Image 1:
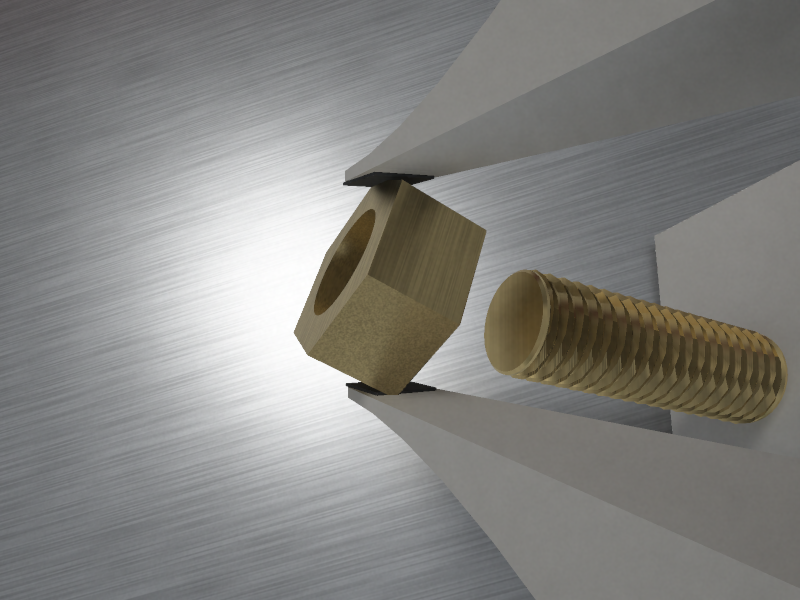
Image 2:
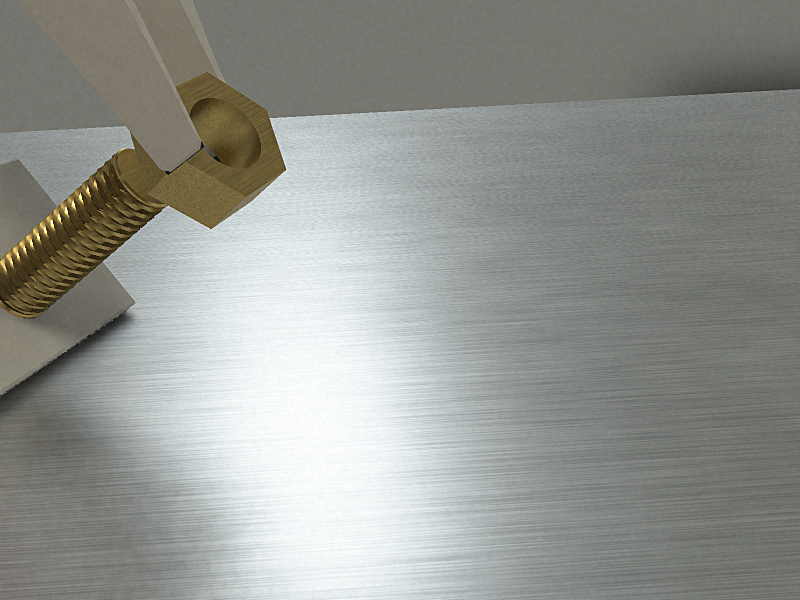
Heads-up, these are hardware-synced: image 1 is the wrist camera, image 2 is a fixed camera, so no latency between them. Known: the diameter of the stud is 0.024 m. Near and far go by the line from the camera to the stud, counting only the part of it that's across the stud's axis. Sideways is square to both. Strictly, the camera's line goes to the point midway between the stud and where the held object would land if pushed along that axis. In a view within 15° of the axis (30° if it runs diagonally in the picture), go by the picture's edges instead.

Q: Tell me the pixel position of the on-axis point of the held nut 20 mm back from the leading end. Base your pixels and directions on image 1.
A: (345,262)

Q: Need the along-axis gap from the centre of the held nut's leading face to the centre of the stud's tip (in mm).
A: 16.8 mm

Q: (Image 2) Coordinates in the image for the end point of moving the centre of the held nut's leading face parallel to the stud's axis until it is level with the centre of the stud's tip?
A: (157,197)

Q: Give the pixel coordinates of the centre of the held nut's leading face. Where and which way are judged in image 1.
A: (425,306)

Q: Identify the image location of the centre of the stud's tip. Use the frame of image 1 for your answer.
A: (511,321)

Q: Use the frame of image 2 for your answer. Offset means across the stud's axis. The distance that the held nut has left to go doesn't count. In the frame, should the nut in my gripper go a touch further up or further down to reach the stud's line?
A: up

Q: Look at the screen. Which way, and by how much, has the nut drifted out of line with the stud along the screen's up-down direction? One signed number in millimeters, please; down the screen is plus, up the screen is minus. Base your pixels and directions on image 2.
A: +7.6 mm

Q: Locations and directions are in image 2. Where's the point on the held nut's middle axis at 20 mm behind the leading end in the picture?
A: (225,133)

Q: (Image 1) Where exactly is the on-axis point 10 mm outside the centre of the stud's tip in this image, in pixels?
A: (471,311)

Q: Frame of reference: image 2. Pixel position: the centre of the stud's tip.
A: (145,176)

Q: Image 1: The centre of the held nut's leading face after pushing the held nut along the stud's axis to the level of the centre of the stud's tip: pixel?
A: (491,321)

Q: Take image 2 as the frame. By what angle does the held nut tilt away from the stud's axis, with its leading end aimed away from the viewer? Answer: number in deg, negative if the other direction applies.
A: 15

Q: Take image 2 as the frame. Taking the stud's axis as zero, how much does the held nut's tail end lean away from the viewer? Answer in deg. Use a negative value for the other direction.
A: -15

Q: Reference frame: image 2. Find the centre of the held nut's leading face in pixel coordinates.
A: (192,167)

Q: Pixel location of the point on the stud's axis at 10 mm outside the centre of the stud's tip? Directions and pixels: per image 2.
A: (165,158)
